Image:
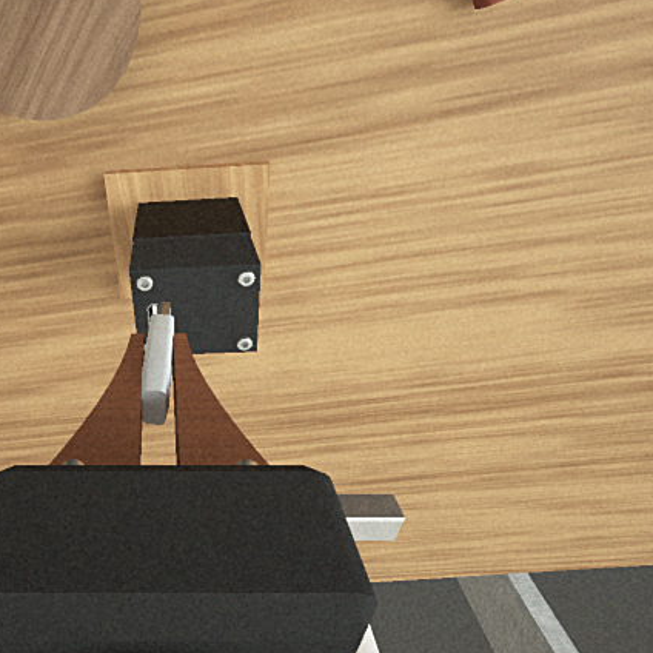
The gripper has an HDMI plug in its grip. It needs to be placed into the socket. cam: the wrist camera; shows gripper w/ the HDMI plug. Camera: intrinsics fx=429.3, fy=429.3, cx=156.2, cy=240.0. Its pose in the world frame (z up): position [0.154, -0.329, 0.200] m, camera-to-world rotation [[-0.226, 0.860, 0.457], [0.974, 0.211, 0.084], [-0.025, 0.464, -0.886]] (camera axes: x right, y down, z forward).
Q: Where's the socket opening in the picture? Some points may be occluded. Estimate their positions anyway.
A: [155, 318]
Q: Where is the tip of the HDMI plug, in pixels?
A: [163, 316]
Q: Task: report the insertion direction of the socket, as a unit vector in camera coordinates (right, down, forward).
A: [0.02, -0.46, 0.89]
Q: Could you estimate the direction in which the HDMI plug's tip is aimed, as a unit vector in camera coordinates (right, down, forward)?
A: [0.08, -0.47, 0.88]
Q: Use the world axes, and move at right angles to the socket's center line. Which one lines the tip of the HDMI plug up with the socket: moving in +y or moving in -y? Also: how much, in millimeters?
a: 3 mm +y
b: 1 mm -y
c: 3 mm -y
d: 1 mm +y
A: b
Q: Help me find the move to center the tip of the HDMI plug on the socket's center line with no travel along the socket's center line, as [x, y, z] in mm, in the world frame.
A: [10.0, -1.3, 0.0]
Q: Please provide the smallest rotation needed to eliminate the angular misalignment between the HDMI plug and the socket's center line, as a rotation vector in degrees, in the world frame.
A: [-3, -1, 0]
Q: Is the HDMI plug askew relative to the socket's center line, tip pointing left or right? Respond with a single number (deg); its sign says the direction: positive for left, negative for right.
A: -3.4
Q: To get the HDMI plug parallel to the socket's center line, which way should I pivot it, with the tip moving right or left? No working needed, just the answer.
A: left
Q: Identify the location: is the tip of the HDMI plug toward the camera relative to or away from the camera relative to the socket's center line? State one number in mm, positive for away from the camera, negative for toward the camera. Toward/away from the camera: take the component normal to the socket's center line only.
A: -10
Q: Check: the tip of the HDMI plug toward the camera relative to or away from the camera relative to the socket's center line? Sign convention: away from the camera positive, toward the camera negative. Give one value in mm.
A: -10
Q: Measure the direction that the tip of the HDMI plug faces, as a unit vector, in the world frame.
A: [-0.02, 0.06, -1.00]
